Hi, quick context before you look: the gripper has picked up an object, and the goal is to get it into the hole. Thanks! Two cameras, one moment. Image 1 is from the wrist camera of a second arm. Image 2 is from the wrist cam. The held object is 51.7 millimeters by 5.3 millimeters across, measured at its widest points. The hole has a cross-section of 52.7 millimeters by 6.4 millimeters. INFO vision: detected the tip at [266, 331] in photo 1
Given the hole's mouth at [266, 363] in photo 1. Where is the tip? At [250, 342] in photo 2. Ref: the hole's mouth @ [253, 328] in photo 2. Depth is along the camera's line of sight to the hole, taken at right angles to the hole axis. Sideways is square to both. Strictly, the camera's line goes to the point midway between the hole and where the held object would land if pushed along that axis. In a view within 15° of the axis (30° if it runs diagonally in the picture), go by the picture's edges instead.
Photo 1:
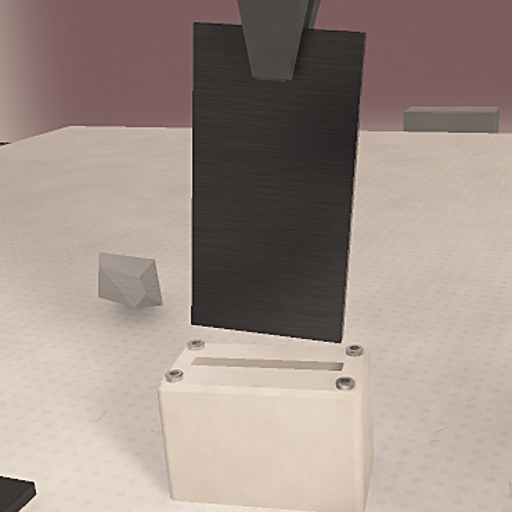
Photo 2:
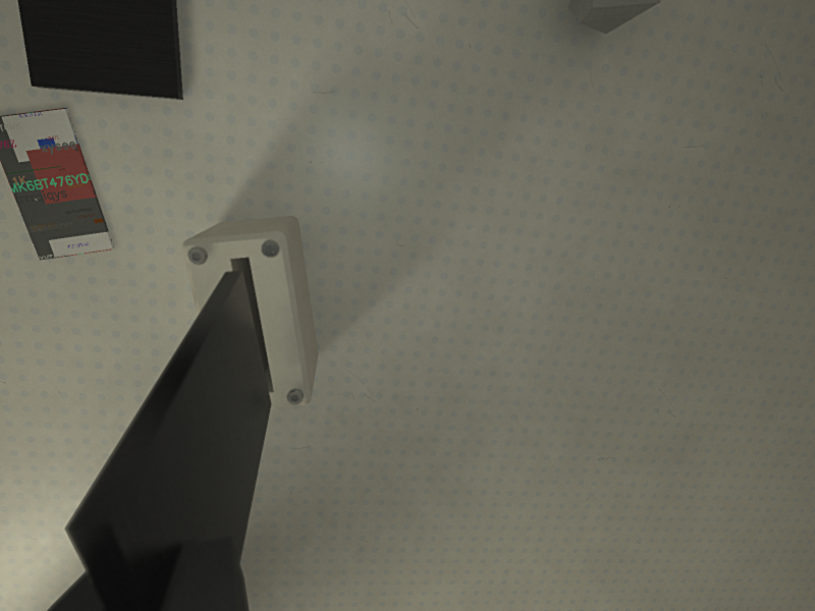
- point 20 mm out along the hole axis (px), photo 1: [262, 309]
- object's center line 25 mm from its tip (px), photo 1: [269, 261]
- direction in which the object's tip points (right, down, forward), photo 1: [-0.05, 0.94, 0.34]
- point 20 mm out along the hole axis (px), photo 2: [241, 350]
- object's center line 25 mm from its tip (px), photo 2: [236, 382]
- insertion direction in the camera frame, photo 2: [-0.12, -0.30, 0.95]
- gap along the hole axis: 12 mm
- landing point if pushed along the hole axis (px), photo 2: [256, 329]
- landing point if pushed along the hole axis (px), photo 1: [268, 362]
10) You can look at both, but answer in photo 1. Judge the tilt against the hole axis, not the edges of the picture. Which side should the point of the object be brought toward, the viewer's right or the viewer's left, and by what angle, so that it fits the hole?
The viewer's right, 6°
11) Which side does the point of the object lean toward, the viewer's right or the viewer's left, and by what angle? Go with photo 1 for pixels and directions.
The viewer's left, 6°
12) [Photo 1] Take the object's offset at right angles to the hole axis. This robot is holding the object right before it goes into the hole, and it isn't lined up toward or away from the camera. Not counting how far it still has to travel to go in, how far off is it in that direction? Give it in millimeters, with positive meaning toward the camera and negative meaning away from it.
-1 mm
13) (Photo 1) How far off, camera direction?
1 mm too far from the camera.
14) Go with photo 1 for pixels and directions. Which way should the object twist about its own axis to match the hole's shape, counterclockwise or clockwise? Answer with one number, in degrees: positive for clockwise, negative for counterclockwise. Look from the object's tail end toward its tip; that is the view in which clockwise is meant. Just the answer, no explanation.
0
